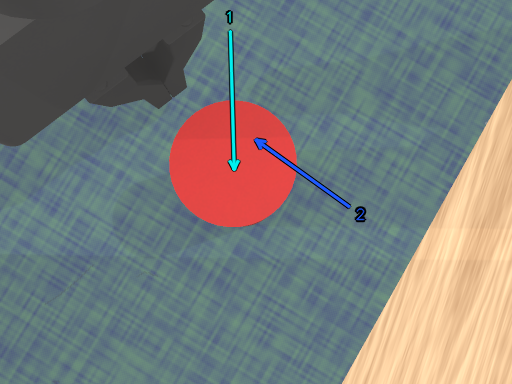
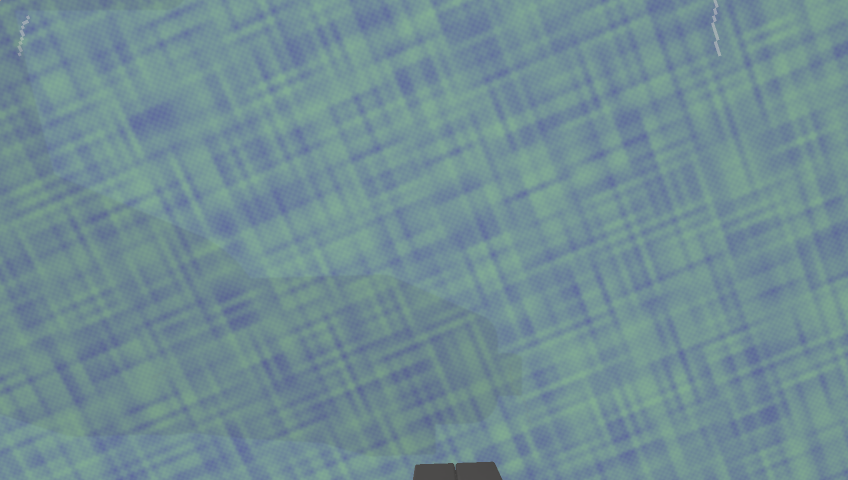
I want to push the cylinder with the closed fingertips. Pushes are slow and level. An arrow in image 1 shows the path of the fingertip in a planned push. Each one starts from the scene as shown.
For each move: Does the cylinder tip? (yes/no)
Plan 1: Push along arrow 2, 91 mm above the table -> yes
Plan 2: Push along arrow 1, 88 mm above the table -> yes
